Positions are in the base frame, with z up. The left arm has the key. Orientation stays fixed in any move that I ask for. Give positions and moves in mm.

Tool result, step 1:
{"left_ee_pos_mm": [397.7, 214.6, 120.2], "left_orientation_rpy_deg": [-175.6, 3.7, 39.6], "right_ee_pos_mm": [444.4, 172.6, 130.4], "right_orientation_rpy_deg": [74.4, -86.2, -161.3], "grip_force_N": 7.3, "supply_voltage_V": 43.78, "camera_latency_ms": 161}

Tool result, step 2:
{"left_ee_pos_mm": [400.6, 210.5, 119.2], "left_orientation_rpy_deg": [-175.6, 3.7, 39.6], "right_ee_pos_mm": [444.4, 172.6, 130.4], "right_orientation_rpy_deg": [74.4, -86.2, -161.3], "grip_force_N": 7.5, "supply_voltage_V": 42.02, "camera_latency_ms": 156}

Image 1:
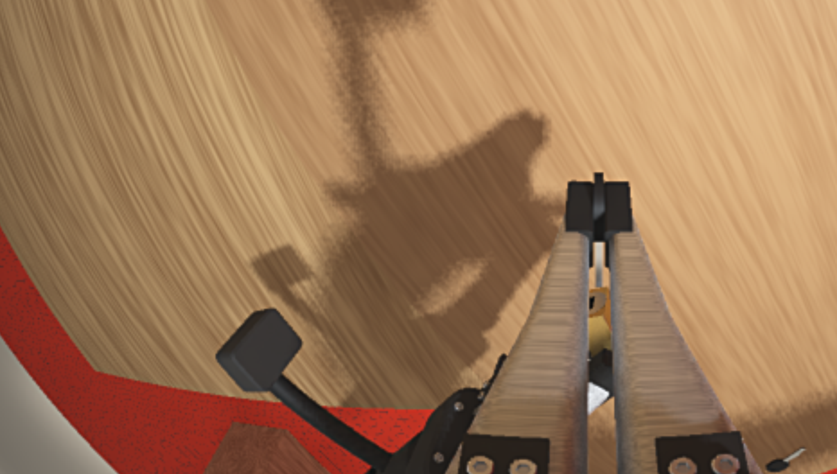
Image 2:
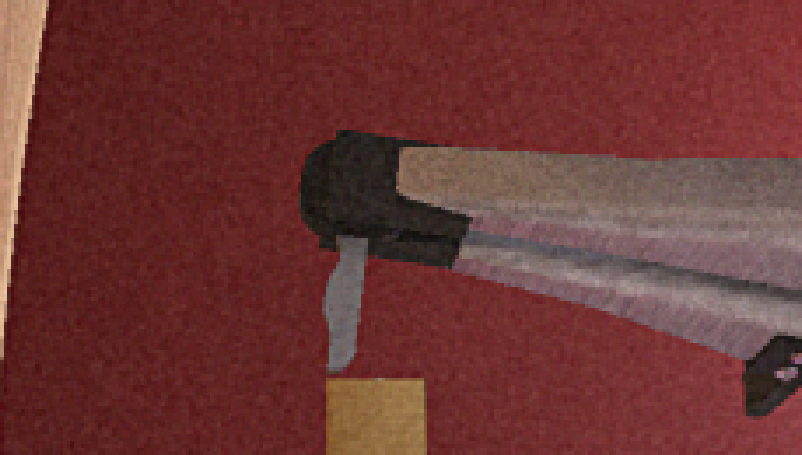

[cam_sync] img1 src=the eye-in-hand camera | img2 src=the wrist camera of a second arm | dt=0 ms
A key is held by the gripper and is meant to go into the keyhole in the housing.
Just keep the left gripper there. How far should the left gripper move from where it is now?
[0.0, 0.0, 0.0]
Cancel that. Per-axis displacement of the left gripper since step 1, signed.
[2.9, -4.1, -1.0]
